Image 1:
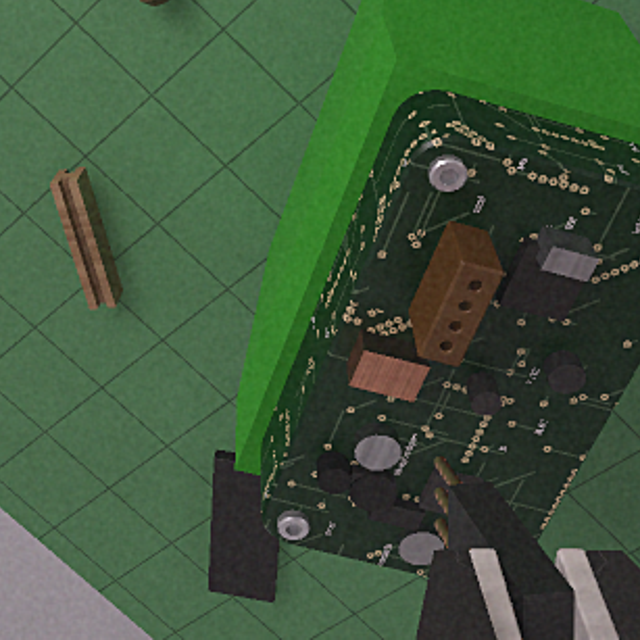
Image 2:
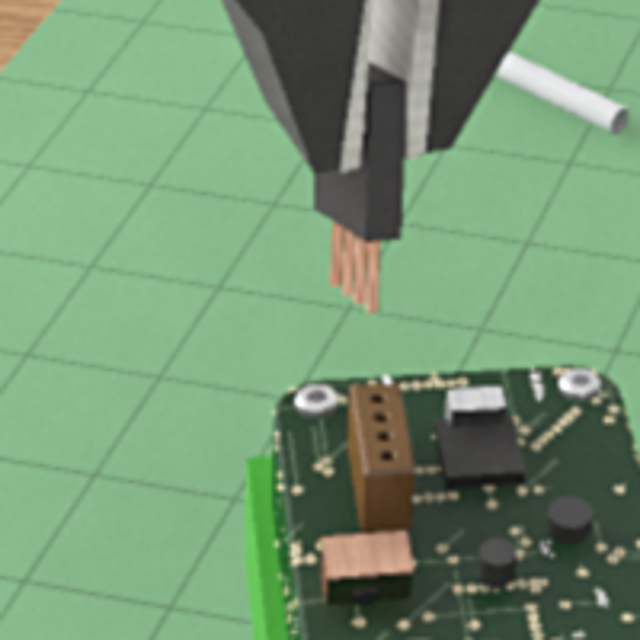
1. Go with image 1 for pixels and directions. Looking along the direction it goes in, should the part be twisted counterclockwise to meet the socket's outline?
No.
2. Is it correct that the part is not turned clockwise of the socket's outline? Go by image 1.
Yes
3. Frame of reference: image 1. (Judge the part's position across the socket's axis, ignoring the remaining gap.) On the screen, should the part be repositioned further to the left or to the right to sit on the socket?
It should be repositioned further to the right.
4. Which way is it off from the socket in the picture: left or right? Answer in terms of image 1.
Left
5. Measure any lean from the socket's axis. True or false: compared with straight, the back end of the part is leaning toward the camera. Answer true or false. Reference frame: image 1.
true
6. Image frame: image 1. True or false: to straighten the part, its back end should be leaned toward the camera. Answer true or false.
false
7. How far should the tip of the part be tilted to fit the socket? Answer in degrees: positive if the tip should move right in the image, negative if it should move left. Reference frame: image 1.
+13°
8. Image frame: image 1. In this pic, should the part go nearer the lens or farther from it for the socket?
Nearer
